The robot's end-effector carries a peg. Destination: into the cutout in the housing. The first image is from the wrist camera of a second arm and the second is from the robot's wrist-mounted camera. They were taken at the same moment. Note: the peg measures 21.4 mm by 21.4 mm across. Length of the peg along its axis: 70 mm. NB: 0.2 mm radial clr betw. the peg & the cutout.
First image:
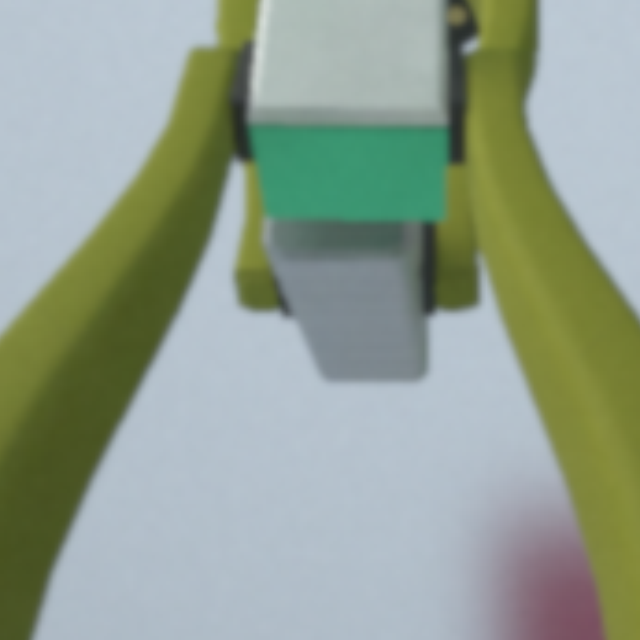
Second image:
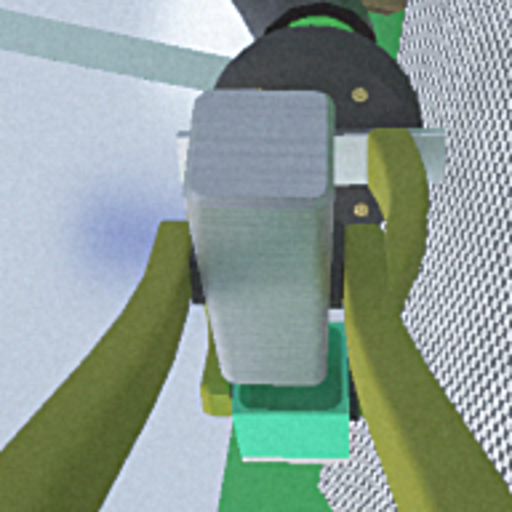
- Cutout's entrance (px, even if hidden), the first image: (357, 148)
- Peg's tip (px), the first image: (338, 189)
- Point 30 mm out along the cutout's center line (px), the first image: (364, 255)
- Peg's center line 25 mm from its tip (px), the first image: (353, 250)
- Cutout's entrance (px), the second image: (291, 366)
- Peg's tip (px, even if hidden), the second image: (275, 339)
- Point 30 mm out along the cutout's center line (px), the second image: (282, 283)
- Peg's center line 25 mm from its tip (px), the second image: (271, 285)
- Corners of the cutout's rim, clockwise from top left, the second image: (244, 325), (342, 325), (342, 410), (237, 409)
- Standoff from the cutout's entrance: 7.7 mm
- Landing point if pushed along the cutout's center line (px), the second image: (277, 359)
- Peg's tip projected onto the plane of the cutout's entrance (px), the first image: (335, 159)

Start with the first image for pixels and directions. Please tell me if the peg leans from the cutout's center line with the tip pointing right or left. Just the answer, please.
Left

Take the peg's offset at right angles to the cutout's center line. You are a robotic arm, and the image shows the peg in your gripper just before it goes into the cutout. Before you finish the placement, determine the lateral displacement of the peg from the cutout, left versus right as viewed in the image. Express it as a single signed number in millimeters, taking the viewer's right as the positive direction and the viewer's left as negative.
-3.2 mm

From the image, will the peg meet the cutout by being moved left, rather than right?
No

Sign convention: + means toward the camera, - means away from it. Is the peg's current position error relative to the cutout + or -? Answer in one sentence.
The error is +.

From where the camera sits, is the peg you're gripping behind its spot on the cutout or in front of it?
In front

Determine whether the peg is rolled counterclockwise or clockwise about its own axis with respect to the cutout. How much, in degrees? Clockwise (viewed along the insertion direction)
0°

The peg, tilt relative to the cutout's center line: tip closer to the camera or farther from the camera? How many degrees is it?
9° closer

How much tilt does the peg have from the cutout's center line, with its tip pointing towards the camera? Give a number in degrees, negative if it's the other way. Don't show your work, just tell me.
9

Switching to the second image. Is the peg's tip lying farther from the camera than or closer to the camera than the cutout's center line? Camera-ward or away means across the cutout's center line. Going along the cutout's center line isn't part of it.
Farther
